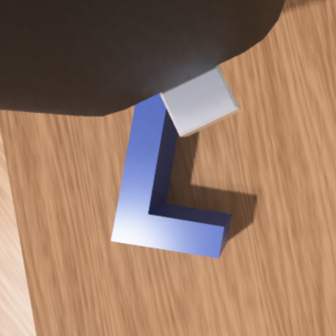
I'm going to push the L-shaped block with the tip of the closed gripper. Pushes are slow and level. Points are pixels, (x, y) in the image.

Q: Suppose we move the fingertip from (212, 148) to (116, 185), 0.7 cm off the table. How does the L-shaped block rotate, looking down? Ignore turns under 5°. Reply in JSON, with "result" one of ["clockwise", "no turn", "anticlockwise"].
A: {"result": "anticlockwise"}
